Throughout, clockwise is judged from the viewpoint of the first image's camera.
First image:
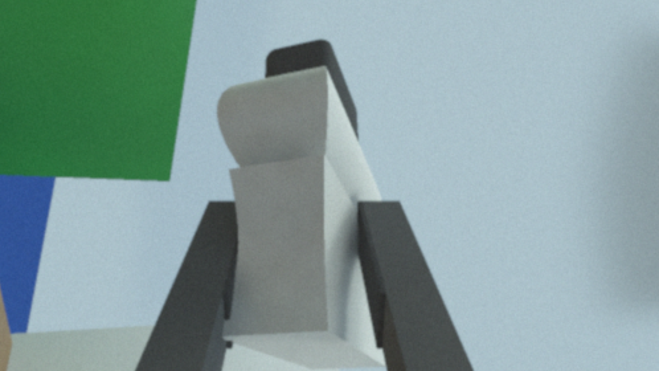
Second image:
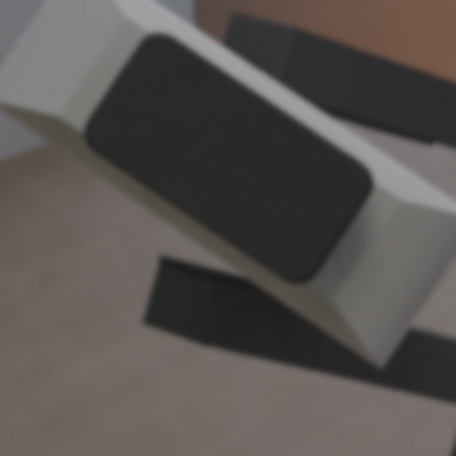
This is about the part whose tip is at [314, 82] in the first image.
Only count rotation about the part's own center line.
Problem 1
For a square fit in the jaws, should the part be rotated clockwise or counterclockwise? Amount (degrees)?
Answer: clockwise, 18°
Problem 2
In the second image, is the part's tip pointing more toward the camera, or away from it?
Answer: toward
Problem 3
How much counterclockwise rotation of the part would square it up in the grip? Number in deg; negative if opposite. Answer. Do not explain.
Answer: -18
